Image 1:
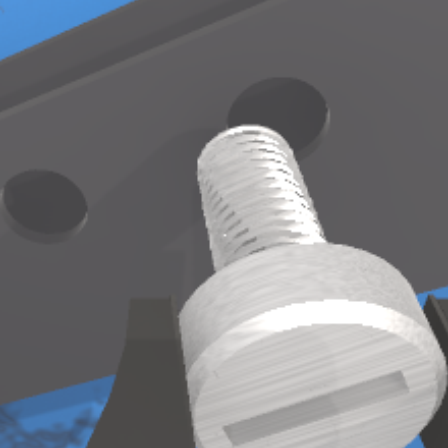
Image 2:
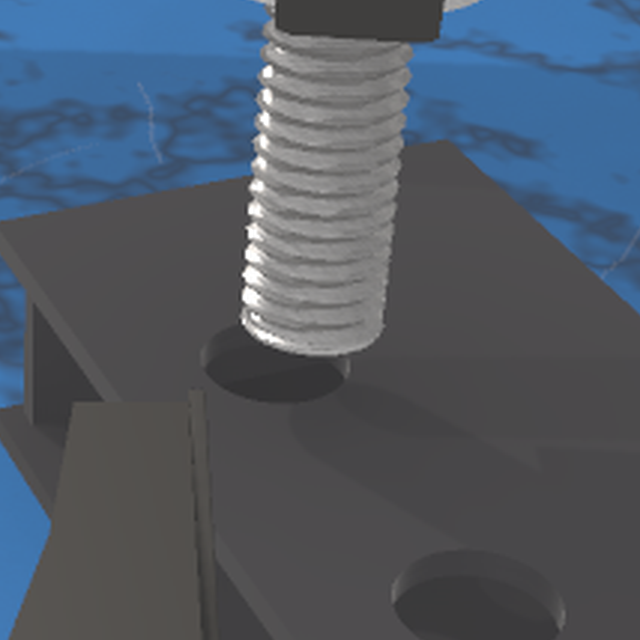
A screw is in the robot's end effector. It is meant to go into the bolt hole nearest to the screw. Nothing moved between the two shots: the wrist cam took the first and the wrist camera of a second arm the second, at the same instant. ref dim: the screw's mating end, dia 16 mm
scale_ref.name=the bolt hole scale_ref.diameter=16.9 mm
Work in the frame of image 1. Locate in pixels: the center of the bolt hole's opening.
x=277, y=123
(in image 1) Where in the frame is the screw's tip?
x=244, y=165
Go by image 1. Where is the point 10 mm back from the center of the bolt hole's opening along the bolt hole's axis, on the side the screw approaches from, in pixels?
x=281, y=153
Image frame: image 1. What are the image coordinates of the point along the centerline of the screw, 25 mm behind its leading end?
x=271, y=260
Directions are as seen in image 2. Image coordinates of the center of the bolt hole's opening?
x=275, y=360
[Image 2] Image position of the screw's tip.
x=311, y=326
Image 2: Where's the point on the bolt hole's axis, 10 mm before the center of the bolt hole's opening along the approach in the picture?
x=281, y=286
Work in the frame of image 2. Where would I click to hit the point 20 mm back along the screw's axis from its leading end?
x=326, y=157
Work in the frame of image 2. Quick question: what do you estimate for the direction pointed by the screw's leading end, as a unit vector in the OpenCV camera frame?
[-0.04, 0.90, 0.43]
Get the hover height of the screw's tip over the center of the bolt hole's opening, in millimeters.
9
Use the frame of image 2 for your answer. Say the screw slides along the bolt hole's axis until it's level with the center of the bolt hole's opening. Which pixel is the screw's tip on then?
x=305, y=389
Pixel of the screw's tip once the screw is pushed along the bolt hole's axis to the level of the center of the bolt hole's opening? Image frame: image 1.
x=242, y=139
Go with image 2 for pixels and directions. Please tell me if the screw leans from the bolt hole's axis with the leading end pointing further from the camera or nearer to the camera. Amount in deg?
7° nearer
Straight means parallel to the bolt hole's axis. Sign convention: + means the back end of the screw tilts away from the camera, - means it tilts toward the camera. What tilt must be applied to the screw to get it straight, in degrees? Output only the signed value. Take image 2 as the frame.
-7
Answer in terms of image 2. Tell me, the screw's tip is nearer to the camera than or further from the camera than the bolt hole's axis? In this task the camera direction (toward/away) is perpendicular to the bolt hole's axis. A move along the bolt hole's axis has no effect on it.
Nearer
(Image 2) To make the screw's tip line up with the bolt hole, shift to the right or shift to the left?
Left
